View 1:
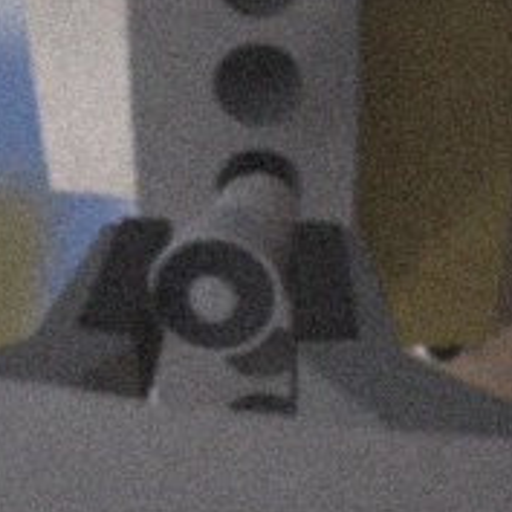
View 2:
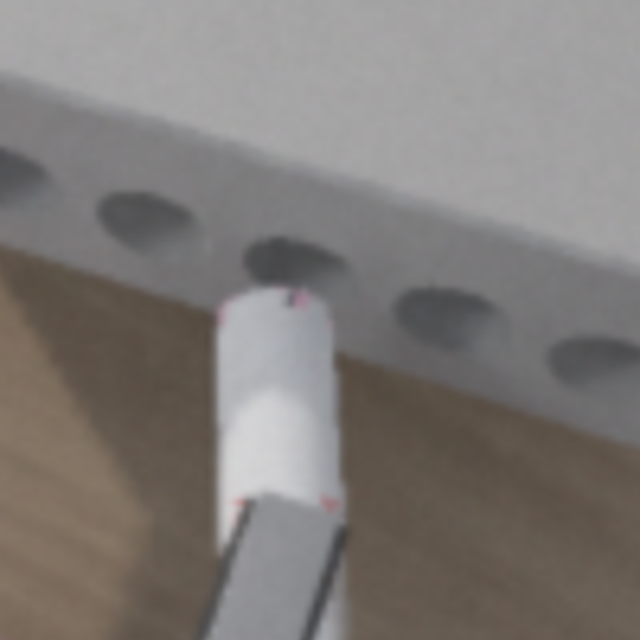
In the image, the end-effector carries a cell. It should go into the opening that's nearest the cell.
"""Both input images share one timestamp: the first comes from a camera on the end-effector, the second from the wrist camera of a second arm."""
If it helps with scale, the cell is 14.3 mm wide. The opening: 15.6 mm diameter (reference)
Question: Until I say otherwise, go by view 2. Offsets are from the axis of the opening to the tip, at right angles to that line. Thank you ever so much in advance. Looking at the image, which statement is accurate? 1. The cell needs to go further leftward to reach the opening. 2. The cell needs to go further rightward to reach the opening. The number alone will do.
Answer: 2
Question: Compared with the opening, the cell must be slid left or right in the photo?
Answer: Right
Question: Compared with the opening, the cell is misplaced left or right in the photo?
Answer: Left
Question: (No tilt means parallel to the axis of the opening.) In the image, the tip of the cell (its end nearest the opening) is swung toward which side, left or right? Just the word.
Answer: left
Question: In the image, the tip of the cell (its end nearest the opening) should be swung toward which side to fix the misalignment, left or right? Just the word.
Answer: right
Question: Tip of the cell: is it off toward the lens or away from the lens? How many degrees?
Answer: Away from the lens, 4°
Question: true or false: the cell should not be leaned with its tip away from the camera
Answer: true
